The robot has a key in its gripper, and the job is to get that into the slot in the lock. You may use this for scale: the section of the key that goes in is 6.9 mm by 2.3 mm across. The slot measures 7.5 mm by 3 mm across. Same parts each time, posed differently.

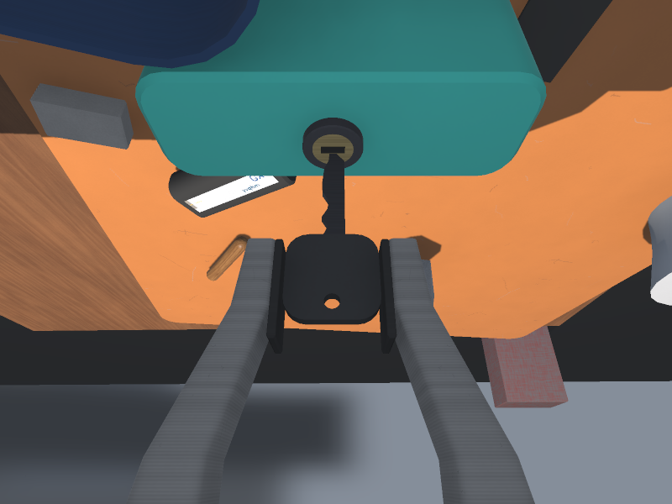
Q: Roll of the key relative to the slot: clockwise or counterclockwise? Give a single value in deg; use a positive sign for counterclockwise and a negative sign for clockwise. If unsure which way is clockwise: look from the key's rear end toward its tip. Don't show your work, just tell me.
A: 0.0
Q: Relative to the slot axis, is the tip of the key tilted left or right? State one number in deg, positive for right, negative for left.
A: 0.0
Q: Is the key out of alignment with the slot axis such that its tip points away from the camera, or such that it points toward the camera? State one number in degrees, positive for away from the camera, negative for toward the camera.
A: 0.0
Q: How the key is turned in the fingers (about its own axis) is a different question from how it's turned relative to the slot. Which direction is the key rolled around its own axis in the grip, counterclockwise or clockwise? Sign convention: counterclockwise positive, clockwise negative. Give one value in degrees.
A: 0.0
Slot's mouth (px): (332, 149)
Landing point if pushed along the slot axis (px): (332, 149)
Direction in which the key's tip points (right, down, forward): [0.00, -0.86, 0.51]

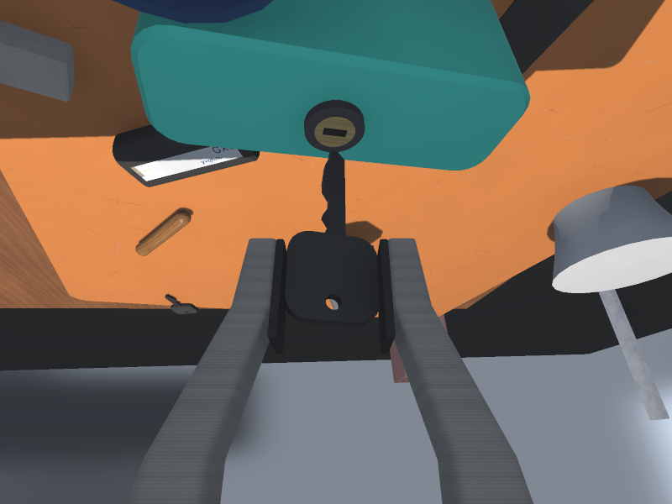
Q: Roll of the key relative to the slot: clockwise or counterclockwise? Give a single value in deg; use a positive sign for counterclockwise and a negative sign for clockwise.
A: -1.6
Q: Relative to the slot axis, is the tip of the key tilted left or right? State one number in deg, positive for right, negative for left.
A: 3.8
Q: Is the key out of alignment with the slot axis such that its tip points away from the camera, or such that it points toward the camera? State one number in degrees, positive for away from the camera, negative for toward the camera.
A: 1.3
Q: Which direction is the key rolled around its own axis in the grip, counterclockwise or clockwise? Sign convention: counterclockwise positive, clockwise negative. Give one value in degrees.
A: -14.5
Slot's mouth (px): (334, 132)
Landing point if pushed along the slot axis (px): (331, 133)
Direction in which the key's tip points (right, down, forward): [0.00, -0.88, 0.47]

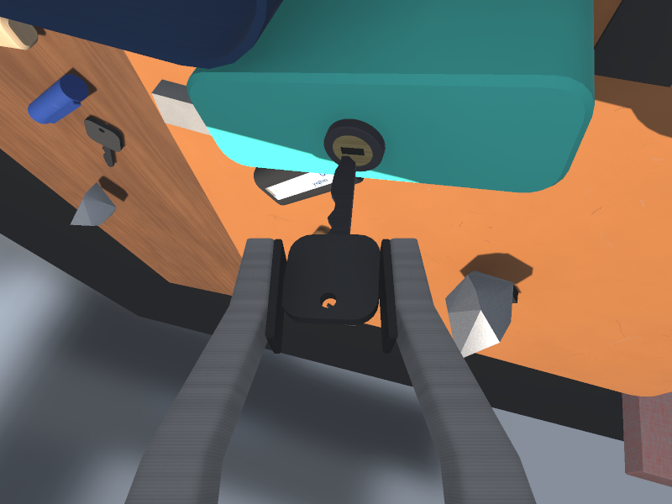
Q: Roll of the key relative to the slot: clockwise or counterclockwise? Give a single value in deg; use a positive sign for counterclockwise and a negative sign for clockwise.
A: -3.8
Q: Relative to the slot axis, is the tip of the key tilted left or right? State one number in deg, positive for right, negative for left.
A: -10.4
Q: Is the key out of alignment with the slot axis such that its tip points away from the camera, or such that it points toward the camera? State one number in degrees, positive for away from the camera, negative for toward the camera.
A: 6.0
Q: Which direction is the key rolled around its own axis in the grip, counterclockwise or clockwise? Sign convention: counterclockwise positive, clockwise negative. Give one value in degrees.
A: 7.5
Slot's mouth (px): (352, 151)
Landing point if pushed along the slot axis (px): (348, 152)
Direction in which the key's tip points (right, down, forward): [0.10, -0.85, 0.52]

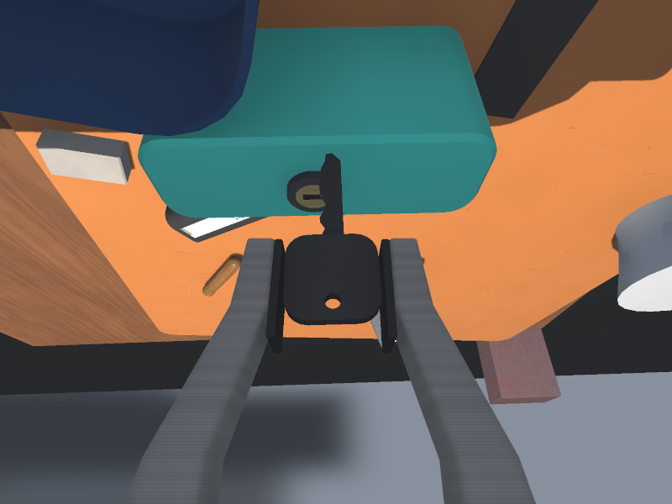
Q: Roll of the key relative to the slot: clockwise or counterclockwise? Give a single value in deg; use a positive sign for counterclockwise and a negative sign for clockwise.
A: 0.0
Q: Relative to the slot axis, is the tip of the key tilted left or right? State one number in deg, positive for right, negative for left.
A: 0.0
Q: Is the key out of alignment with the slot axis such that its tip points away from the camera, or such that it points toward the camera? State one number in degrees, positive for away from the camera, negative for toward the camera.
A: 0.0
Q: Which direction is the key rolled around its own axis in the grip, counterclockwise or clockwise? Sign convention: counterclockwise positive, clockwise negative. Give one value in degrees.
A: 0.0
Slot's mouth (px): (313, 196)
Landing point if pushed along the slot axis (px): (329, 155)
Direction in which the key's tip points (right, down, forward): [-0.03, -0.86, 0.51]

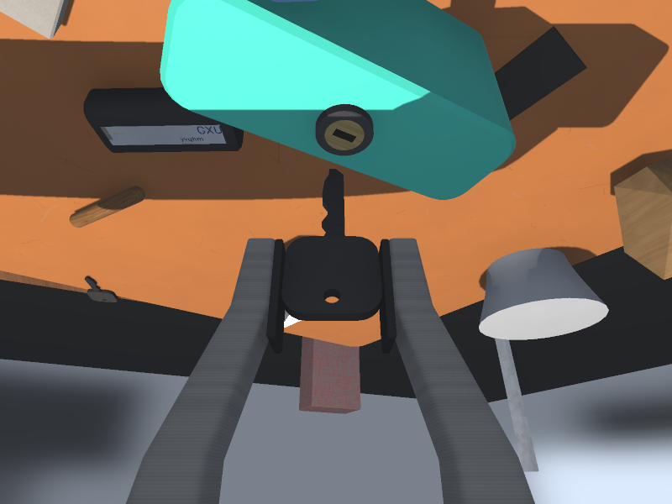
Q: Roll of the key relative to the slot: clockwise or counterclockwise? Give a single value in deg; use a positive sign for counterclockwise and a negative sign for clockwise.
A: 27.3
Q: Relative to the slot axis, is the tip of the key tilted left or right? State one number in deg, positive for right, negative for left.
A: -0.2
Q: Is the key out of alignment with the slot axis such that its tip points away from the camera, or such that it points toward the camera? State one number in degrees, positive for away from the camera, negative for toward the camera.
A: 10.2
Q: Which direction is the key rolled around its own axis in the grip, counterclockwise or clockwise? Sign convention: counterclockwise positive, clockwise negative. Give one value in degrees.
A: 0.0
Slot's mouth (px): (344, 135)
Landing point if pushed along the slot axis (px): (332, 146)
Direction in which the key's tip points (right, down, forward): [0.00, -0.76, 0.65]

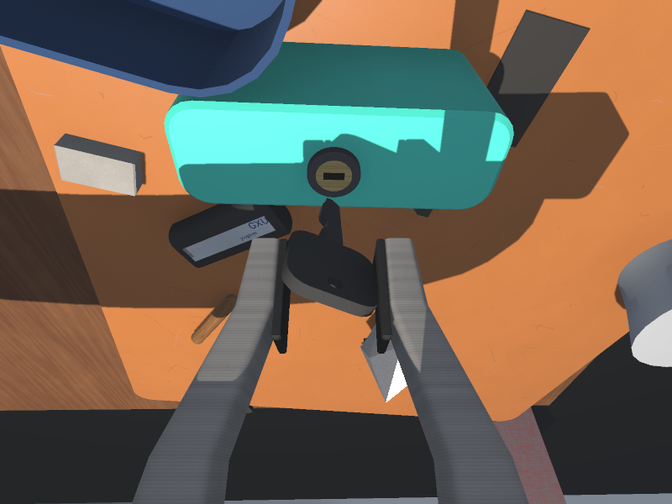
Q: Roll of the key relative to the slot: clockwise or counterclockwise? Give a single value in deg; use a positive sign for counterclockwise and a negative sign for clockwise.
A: -23.5
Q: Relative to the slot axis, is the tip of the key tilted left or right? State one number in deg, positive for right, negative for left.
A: -1.1
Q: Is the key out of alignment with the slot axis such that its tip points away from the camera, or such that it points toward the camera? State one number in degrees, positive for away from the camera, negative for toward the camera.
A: 14.2
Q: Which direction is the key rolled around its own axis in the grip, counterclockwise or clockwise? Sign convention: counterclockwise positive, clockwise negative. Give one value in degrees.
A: -25.8
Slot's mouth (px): (333, 176)
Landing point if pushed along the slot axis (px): (328, 183)
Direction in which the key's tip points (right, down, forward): [-0.04, -0.52, 0.85]

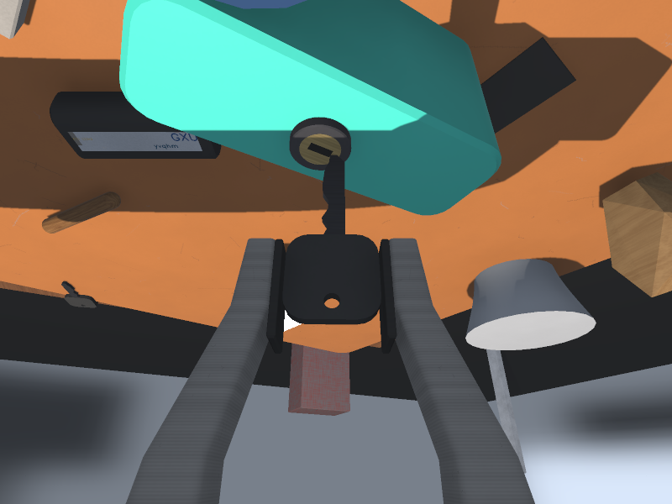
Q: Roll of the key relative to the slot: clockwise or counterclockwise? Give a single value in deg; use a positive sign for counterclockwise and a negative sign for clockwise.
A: 28.6
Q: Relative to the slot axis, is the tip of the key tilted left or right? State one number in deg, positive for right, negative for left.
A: 0.2
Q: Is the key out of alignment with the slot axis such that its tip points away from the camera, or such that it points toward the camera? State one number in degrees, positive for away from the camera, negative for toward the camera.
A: 0.9
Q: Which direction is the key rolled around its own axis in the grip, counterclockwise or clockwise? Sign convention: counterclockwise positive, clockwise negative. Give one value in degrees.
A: 0.0
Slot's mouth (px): (320, 150)
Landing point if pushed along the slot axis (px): (333, 154)
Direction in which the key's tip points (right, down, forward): [0.00, -0.85, 0.52]

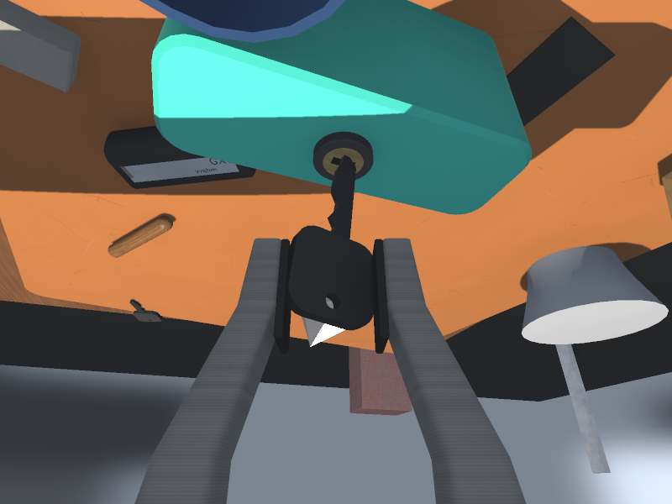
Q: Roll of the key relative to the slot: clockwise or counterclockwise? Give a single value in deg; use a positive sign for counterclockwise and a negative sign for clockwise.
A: -10.5
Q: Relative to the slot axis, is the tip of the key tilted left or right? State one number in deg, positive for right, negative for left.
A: 5.2
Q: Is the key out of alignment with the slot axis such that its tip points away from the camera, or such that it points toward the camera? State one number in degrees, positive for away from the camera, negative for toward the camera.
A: 1.3
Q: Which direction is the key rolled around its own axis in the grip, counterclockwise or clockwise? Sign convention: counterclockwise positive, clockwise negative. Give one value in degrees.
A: -30.5
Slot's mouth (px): (343, 162)
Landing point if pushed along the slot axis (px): (345, 157)
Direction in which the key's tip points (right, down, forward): [0.09, -0.85, 0.52]
